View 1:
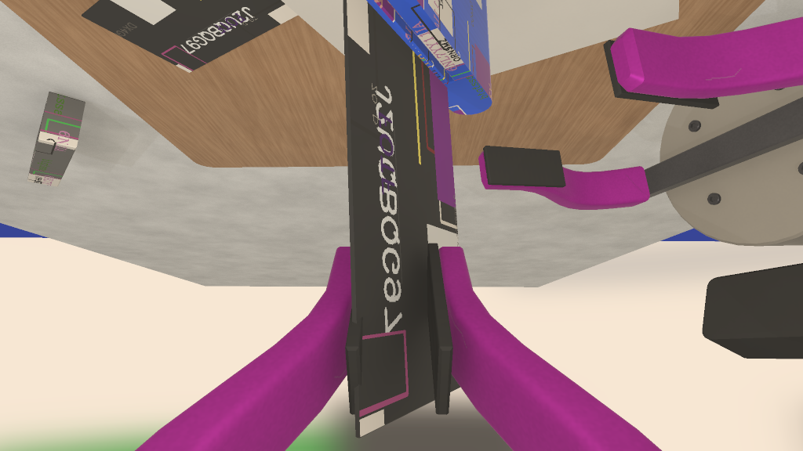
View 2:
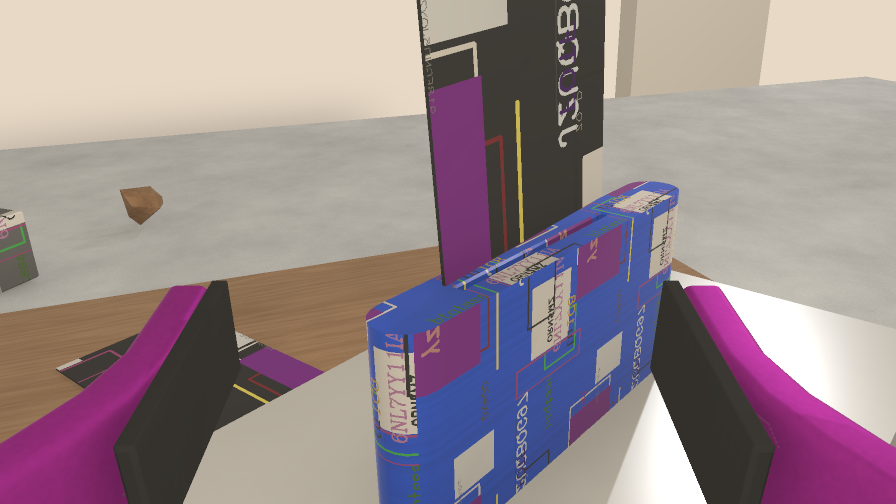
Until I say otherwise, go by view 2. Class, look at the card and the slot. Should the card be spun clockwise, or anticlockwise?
anticlockwise
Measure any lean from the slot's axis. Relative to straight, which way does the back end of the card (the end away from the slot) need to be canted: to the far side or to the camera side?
Far side
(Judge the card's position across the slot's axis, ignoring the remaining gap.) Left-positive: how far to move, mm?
-2.2 mm
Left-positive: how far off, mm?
2.2 mm
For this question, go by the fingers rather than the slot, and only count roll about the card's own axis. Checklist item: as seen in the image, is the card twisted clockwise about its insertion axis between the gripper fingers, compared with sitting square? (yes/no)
No
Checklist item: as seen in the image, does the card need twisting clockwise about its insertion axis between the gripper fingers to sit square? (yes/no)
Yes
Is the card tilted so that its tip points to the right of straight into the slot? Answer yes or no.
yes
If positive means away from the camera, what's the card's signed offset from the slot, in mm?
-1.1 mm
